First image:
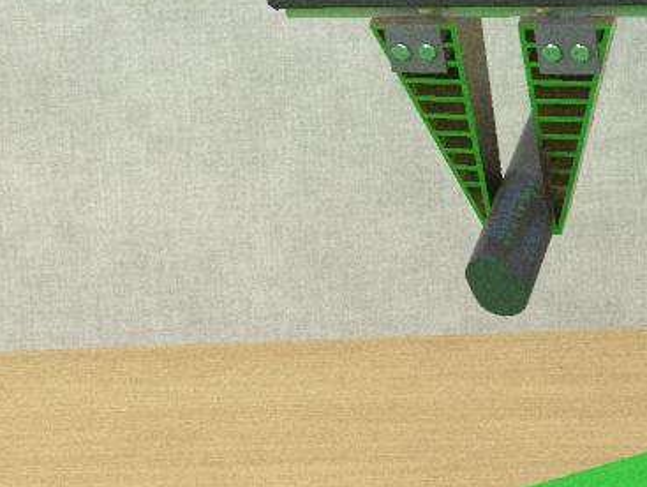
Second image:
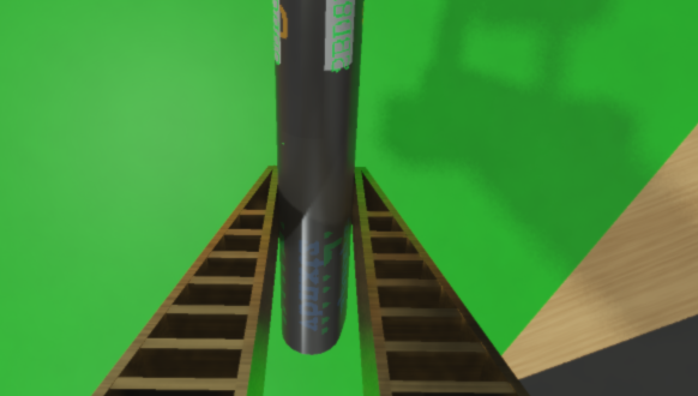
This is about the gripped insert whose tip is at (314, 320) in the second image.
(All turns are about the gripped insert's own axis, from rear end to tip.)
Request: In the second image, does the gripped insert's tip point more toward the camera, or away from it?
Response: away
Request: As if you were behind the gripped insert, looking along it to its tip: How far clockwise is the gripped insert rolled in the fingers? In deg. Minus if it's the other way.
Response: 16.7
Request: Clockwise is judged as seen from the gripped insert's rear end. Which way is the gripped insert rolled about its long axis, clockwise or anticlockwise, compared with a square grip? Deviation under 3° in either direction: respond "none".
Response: clockwise
